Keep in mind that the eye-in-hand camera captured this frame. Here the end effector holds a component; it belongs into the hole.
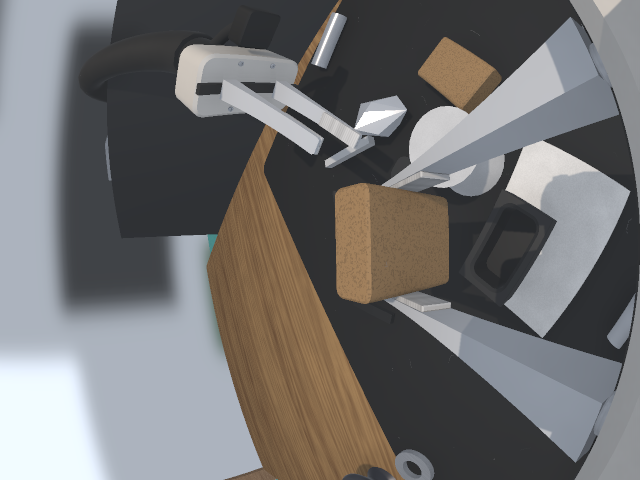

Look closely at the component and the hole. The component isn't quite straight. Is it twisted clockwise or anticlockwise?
anticlockwise
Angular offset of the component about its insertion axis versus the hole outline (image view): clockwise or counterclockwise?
counterclockwise
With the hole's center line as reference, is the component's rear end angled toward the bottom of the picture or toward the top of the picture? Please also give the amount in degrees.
up, 2°
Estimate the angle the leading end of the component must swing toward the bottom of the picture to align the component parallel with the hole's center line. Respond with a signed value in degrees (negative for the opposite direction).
-2
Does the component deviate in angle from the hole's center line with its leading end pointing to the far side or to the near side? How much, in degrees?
near side, 1°
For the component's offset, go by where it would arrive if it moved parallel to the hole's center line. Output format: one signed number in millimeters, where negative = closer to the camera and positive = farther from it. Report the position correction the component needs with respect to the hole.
-24
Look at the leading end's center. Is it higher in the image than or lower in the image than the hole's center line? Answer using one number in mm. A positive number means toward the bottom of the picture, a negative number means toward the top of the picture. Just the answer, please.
-10
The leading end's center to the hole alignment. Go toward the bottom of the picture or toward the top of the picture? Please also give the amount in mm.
down, 10 mm
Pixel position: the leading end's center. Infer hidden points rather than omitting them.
(433, 240)
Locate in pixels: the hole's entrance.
(503, 249)
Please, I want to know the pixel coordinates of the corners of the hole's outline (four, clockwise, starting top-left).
(505, 202), (539, 224), (498, 293), (469, 270)
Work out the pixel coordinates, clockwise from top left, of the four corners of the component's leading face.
(418, 202), (446, 198), (448, 282), (420, 279)
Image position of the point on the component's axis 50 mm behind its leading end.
(360, 243)
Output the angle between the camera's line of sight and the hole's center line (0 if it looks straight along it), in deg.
17°
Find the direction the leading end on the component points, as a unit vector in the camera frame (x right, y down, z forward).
[0.83, -0.02, 0.55]
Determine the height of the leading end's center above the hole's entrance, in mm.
40 mm
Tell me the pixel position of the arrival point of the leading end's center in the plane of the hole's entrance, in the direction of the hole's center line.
(465, 237)
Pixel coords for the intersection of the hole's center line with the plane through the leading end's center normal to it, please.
(480, 255)
